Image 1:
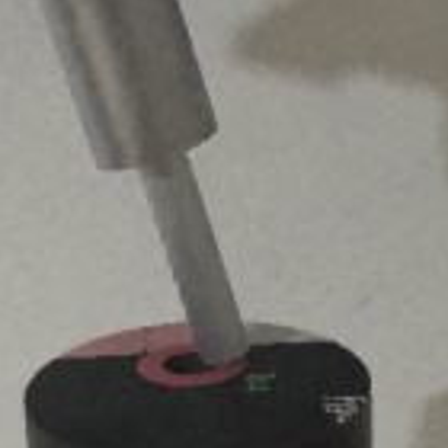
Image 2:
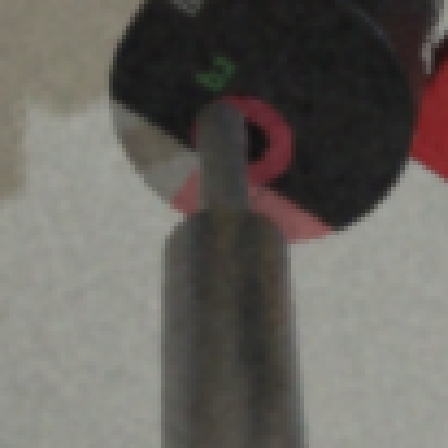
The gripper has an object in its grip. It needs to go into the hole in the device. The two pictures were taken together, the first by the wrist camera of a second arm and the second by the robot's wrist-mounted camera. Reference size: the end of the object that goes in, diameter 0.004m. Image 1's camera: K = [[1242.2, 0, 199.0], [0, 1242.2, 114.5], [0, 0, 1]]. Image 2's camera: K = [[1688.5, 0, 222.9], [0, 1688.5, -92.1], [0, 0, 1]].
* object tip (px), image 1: (227, 358)
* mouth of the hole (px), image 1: (192, 363)
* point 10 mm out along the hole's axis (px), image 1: (185, 242)
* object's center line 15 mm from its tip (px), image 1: (169, 182)
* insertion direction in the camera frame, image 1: [0.05, 0.98, 0.18]
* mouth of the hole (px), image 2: (242, 141)
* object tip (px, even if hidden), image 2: (220, 117)
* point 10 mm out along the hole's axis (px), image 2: (217, 204)
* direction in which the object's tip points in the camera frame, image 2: [-0.03, -0.48, 0.88]
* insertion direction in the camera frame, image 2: [0.21, -0.39, 0.90]
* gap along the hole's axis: 0.8 mm
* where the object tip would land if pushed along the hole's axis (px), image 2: (222, 112)
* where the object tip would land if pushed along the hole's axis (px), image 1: (228, 368)

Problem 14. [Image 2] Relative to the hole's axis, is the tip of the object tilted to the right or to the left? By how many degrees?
15 deg left

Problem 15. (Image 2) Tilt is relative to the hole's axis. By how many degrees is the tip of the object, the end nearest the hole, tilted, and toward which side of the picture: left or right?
15° to the left

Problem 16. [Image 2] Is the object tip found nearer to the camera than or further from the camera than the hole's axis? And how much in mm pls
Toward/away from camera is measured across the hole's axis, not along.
1.9 mm nearer

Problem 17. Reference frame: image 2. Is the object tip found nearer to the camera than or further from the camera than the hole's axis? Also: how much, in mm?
1.9 mm nearer

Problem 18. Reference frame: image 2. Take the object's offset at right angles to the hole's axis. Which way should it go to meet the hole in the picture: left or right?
Right

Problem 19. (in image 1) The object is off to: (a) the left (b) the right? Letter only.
b

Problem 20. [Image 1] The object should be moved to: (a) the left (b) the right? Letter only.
a
